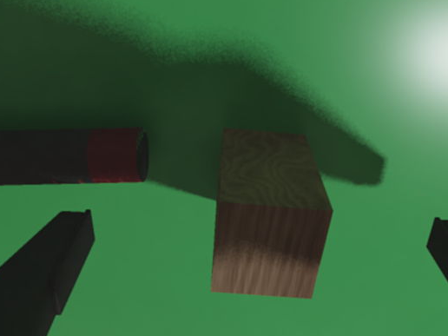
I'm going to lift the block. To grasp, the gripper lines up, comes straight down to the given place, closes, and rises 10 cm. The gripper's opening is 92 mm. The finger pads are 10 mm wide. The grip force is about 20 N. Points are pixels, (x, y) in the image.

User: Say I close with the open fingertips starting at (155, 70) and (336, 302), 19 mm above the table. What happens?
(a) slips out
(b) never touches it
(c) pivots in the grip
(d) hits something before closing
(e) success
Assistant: e
